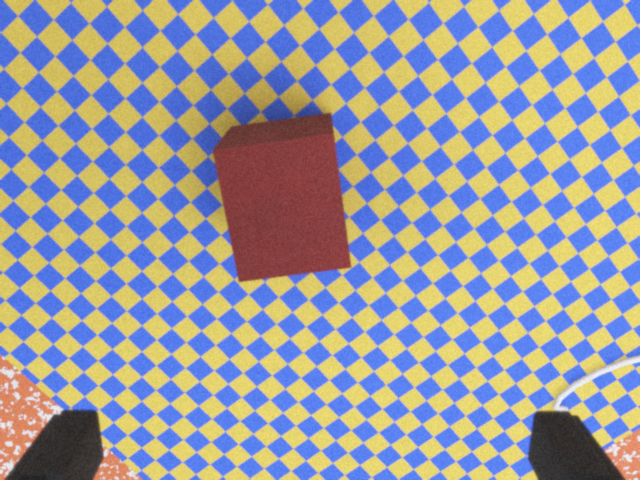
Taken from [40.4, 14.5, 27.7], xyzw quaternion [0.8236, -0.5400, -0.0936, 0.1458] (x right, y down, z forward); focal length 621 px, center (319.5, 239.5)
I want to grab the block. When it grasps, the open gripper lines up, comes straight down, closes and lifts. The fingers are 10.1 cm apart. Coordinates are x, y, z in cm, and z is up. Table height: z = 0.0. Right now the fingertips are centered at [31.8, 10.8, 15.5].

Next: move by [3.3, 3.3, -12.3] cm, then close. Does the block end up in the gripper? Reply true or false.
true

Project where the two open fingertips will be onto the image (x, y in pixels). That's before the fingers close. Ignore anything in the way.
[146, 145] and [400, 146]

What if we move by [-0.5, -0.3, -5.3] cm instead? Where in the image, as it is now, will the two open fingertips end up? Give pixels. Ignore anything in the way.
[161, 343] and [478, 344]

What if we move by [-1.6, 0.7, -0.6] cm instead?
[66, 458] and [467, 459]
